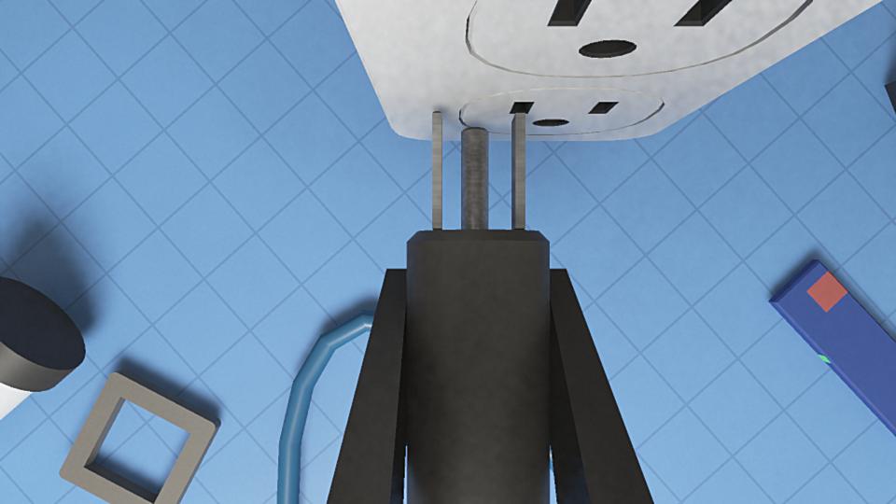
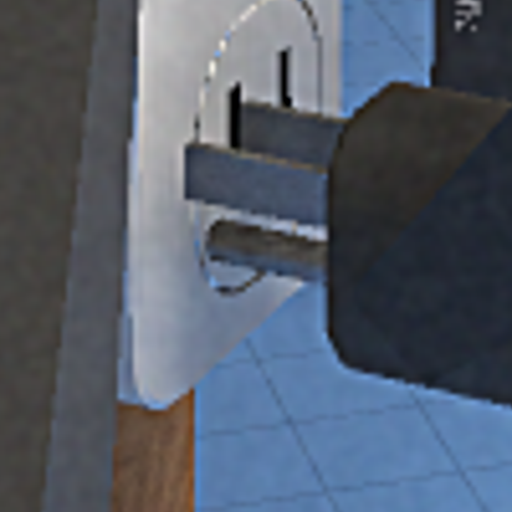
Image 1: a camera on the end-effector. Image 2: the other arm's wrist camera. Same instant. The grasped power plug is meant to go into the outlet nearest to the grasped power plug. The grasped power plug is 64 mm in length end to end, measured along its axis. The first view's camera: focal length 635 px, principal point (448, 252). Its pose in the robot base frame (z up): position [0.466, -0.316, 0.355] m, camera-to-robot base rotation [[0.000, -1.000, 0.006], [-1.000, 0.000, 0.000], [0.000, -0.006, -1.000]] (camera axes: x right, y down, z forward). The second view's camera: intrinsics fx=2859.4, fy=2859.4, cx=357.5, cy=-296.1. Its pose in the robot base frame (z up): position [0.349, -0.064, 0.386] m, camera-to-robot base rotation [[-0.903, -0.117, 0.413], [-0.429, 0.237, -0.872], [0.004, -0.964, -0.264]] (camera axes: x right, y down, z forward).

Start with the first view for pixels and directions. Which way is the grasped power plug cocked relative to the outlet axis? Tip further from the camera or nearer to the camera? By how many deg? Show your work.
If it were straight, the grasped power plug would be seen about 78° from end-on
It's seen about 78° from end-on
Its rear end leans 78 - 78 = 0°
=> 0°
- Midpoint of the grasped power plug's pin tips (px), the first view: (476, 122)
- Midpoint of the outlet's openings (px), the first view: (556, 115)
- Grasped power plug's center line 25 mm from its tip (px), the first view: (476, 273)
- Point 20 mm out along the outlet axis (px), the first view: (556, 236)
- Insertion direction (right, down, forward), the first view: [0.00, -1.00, 0.01]
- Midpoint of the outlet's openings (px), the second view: (259, 141)
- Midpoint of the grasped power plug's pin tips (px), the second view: (213, 190)
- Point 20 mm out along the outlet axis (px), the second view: (418, 173)
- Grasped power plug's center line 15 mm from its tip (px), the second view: (335, 216)
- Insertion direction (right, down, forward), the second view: [-0.90, -0.12, 0.41]
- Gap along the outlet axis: 1.0 mm
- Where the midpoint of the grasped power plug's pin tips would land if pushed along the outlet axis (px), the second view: (205, 188)
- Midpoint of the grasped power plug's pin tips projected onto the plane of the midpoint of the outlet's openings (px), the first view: (476, 115)
